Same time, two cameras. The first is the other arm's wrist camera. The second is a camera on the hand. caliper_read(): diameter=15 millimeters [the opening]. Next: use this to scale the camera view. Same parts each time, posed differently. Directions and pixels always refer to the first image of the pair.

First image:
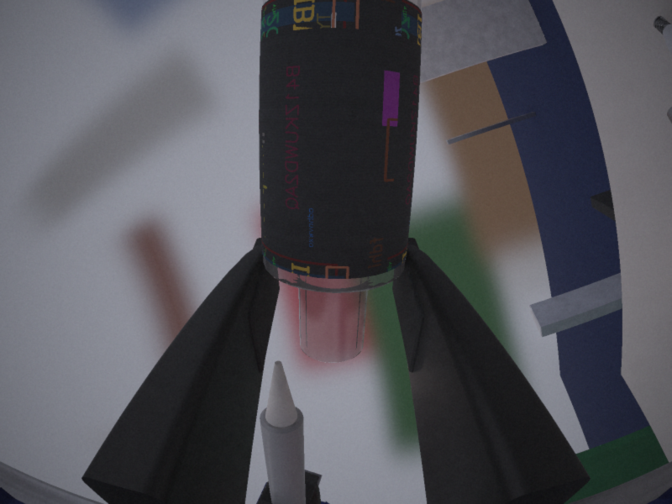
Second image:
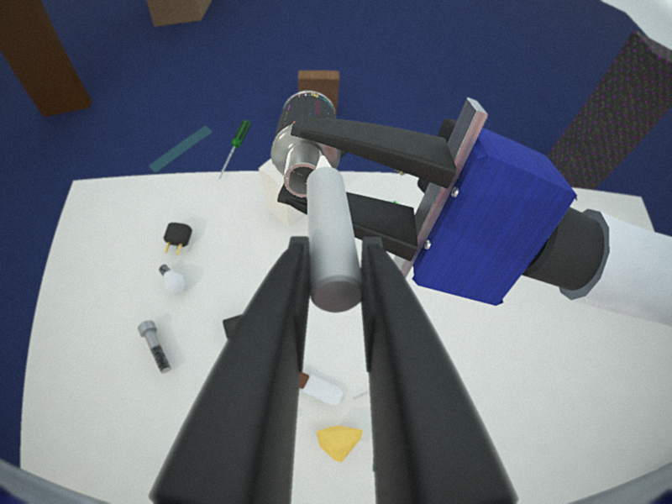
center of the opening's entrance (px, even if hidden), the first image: [331, 343]

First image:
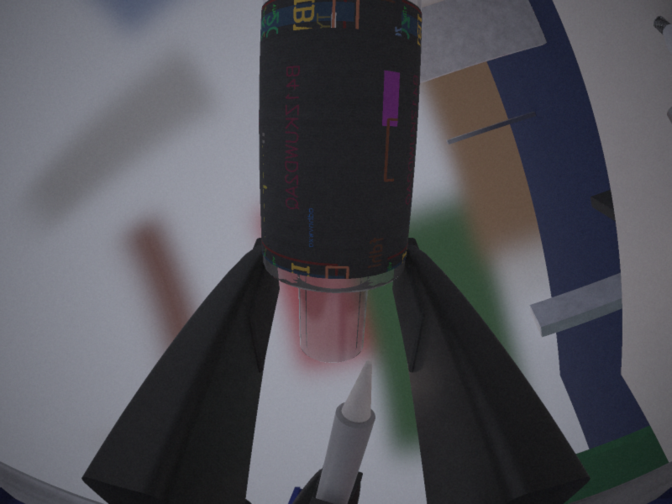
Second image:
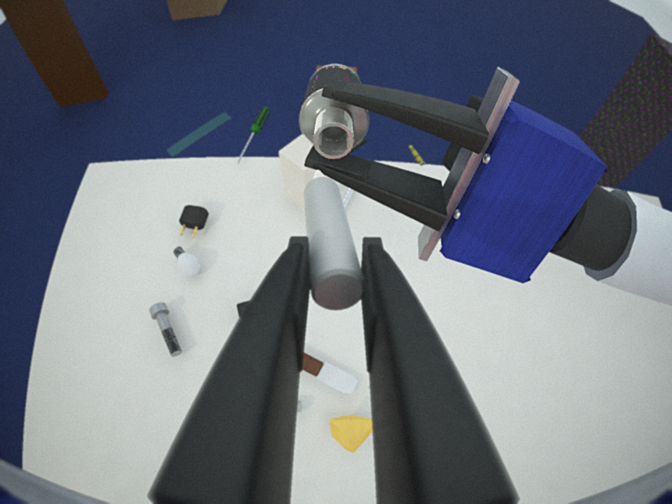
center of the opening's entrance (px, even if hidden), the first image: [331, 343]

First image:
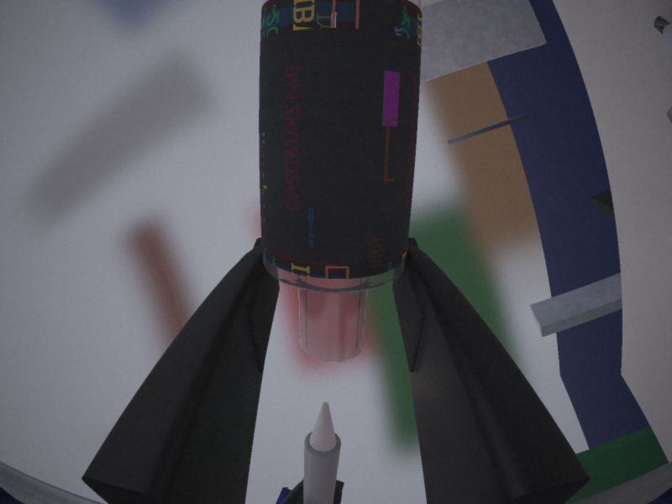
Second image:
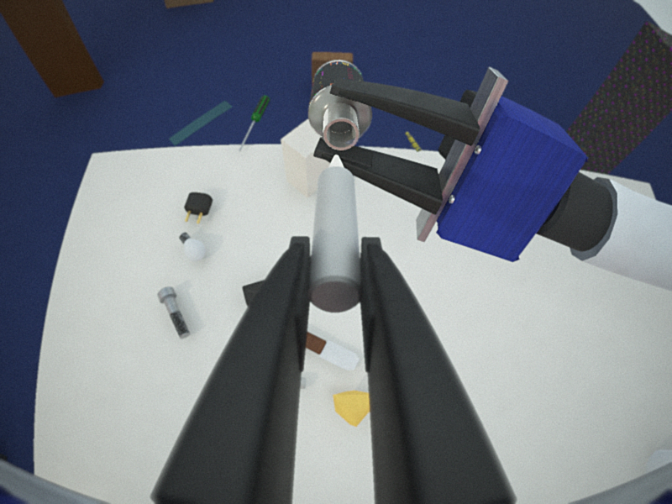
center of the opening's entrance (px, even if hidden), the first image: [331, 343]

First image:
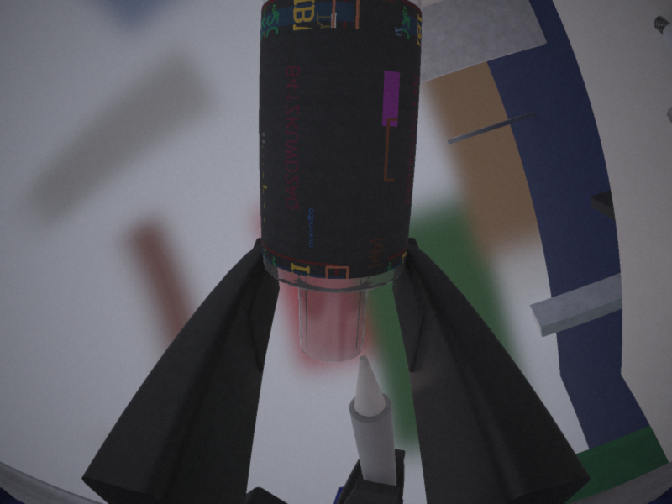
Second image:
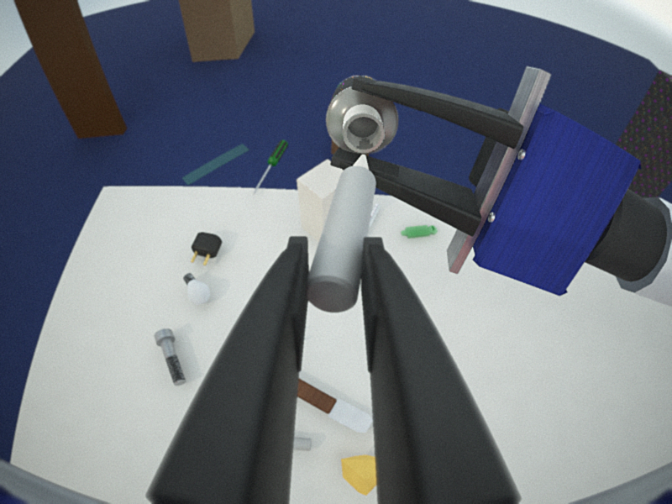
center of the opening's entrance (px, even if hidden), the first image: [331, 343]
